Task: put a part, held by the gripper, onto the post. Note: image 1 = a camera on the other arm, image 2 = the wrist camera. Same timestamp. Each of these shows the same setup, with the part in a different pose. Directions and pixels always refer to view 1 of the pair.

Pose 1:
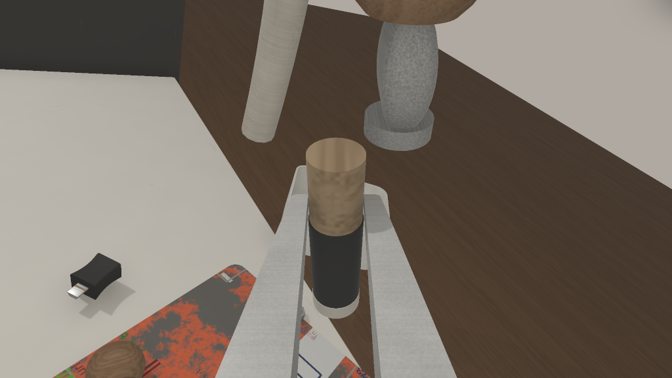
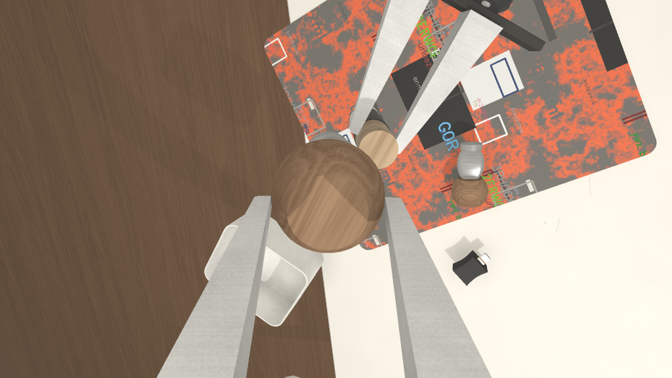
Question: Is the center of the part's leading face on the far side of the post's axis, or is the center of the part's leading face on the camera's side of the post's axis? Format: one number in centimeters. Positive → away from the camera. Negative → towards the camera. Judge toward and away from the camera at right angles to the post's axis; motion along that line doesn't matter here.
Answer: 1.81
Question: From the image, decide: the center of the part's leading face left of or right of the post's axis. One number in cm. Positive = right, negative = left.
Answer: 2.44
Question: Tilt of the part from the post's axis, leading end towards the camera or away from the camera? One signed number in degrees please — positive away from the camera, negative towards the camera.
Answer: 0
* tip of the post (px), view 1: (335, 153)

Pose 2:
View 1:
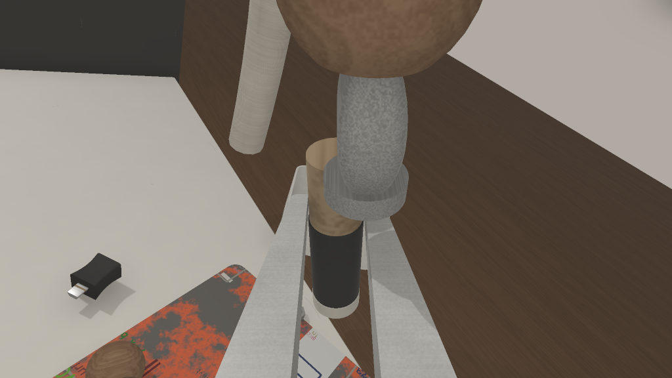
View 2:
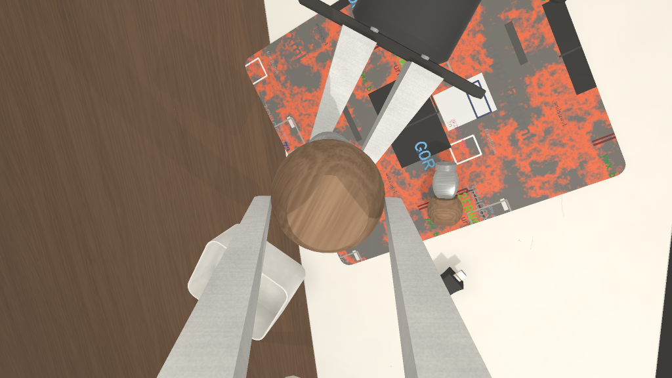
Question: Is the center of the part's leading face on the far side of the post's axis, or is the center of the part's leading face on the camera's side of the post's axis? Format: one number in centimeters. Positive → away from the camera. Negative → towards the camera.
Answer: -2.36
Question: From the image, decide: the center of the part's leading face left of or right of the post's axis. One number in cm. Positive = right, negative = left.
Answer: 1.10
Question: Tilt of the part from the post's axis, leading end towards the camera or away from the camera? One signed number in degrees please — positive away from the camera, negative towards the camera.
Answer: 0
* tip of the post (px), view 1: (335, 153)

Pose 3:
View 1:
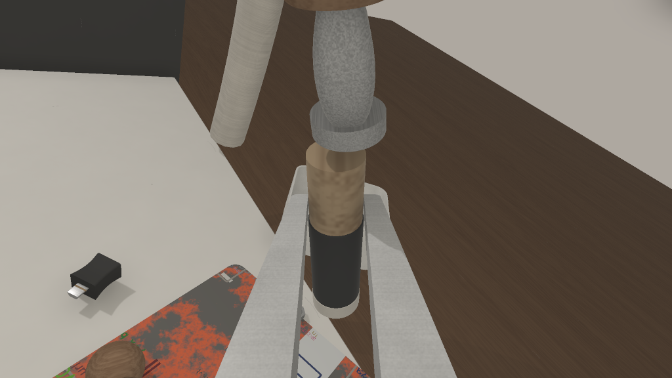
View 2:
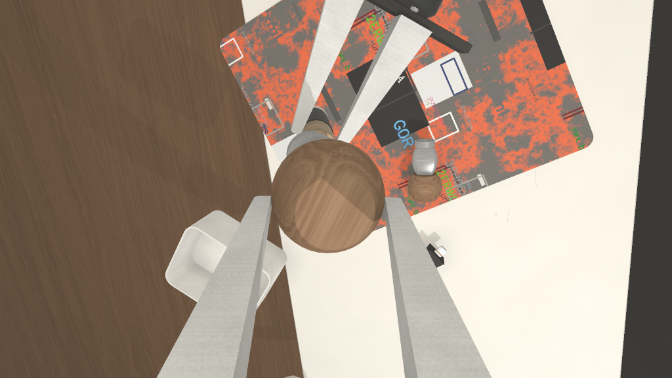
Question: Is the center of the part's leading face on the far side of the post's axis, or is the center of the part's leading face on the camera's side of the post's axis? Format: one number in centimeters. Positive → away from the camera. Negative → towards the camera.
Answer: 0.25
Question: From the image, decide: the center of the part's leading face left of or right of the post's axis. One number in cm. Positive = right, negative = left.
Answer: 0.49
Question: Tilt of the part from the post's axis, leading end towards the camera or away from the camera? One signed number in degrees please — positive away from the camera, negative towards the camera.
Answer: 2
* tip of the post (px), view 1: (335, 153)

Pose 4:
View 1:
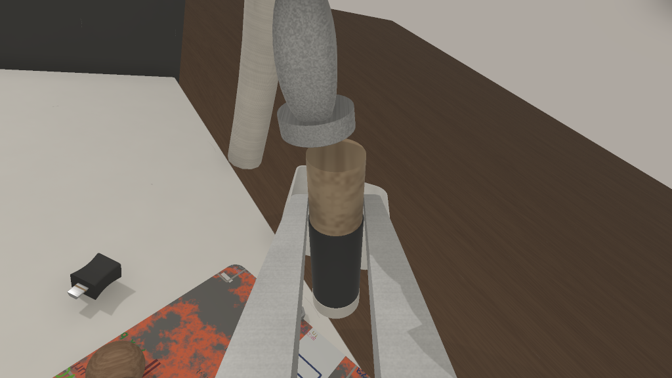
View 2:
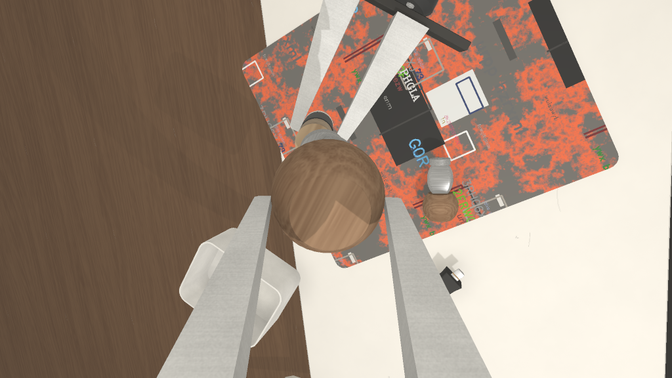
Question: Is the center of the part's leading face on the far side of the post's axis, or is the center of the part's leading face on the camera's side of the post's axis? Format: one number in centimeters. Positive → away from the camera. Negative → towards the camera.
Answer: 0.11
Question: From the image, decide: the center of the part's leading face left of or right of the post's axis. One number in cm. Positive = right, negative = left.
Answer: -0.68
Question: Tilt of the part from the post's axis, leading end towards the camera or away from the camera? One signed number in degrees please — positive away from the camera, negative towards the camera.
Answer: -5
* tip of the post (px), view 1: (335, 153)

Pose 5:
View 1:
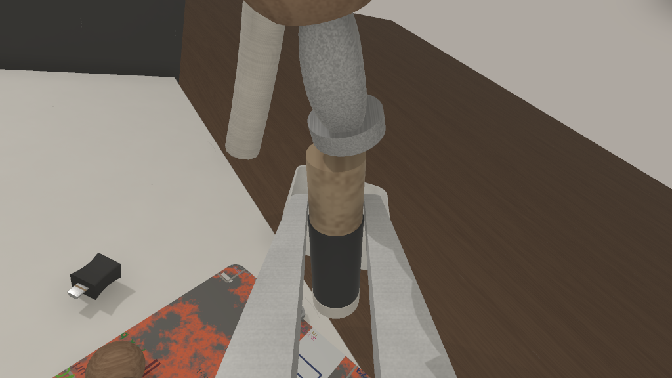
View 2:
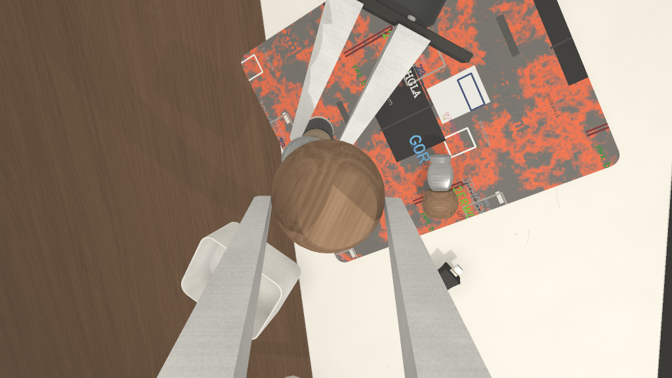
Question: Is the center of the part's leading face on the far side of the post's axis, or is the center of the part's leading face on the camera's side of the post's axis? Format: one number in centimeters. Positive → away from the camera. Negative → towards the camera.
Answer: 0.19
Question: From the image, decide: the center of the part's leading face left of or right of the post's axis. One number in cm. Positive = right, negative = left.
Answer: 0.49
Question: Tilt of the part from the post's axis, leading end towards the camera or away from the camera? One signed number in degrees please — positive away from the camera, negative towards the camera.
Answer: 5
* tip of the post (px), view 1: (335, 153)
